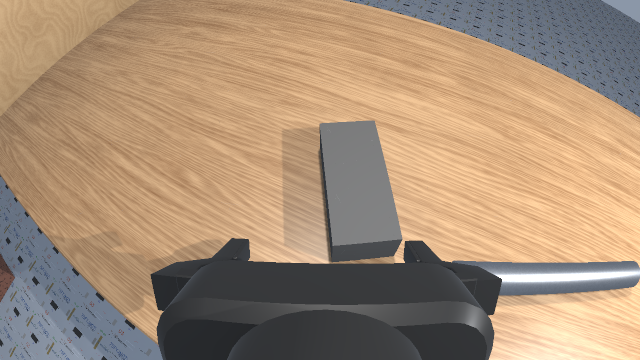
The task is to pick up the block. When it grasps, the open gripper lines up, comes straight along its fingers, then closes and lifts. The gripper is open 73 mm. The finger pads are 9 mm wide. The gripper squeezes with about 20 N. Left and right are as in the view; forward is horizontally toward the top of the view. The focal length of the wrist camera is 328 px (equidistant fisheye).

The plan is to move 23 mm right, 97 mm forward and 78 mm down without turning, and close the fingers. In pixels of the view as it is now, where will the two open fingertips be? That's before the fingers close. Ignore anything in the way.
(308, 175) and (396, 176)

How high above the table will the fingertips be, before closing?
24 mm

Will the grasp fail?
No

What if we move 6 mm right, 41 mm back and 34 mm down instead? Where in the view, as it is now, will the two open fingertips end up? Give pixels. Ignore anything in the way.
(268, 343) and (407, 343)

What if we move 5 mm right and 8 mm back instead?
(257, 263) and (414, 264)

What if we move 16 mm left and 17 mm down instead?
(227, 259) and (366, 263)

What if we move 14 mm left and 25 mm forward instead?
(228, 202) and (370, 204)
